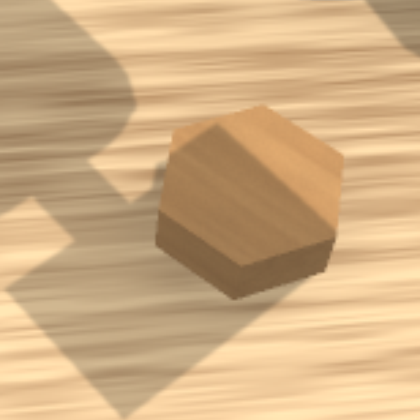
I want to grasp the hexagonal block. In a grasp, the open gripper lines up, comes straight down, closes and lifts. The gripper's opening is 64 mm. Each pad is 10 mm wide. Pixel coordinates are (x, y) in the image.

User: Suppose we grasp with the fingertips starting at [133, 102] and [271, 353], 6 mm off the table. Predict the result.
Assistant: It's held firmly, and lifts cleanly.
